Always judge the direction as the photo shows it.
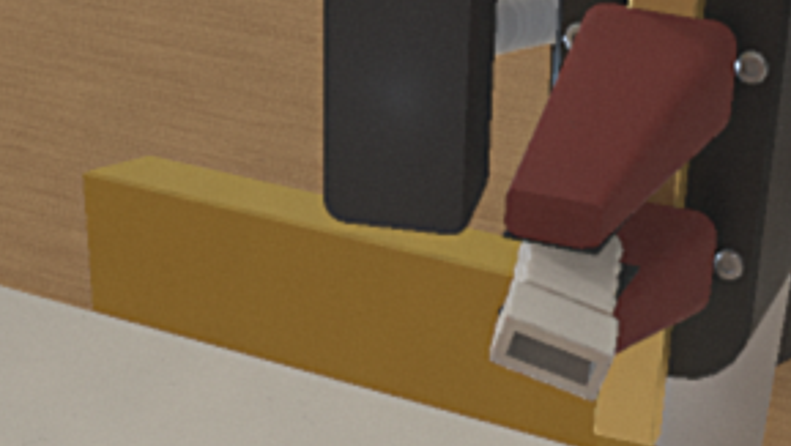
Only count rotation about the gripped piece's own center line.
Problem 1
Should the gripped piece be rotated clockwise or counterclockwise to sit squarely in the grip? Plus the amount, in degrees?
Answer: 18° counterclockwise
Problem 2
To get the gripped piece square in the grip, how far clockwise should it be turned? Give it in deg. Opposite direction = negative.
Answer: -18
